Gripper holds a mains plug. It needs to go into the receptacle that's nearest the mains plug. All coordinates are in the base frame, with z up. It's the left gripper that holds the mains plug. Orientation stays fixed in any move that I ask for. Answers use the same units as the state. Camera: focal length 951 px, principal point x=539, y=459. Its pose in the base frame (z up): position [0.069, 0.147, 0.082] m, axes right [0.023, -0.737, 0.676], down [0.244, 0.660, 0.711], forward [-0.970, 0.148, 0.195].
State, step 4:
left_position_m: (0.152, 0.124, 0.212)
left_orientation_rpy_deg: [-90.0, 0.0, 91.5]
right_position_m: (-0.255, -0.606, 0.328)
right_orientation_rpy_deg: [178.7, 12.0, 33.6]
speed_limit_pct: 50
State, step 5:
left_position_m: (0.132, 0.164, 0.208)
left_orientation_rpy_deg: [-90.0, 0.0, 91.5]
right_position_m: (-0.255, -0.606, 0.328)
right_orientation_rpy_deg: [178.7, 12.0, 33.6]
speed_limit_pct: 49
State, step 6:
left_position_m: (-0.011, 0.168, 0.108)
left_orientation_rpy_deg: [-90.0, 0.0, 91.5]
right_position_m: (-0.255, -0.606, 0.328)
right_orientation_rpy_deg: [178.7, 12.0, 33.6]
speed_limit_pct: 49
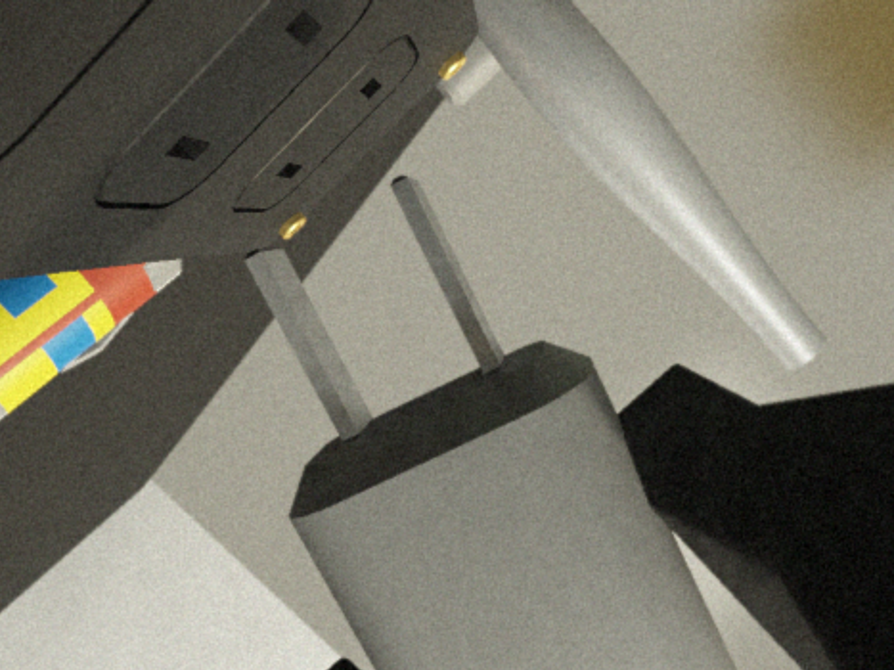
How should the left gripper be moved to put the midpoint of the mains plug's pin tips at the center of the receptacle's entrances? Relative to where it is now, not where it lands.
(0.001, -0.002, -0.011)
